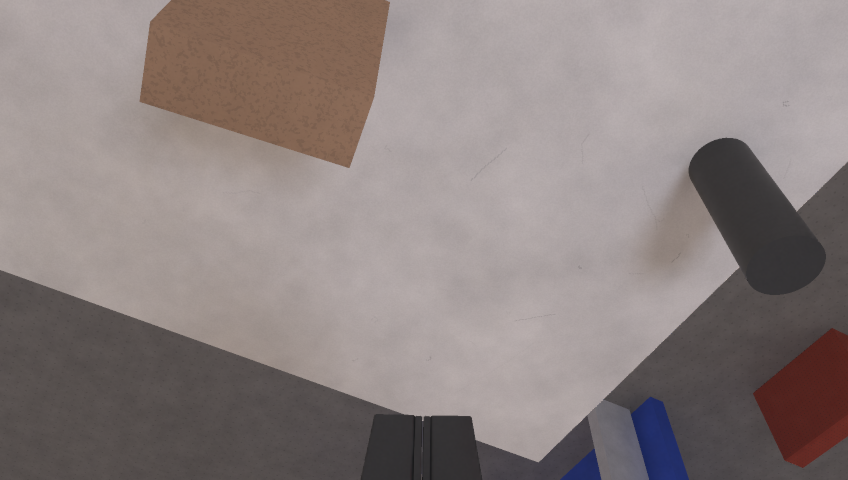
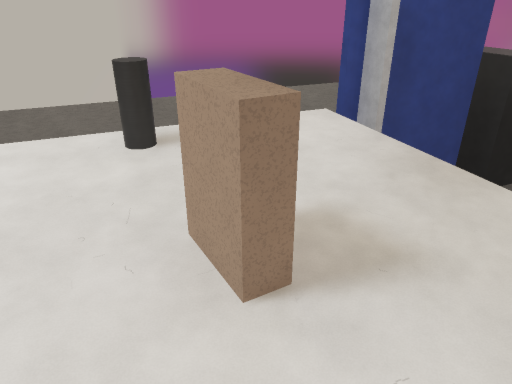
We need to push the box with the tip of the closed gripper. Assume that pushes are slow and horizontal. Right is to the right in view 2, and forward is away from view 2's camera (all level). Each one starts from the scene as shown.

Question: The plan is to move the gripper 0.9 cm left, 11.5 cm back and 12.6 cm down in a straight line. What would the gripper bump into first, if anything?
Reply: Nothing

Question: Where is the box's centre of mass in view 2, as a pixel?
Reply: (232, 177)

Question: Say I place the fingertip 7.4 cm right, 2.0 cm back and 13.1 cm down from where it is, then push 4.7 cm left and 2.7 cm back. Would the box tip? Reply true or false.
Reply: true

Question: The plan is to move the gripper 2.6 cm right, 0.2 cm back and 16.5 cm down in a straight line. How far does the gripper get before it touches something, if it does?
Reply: About 11.9 cm
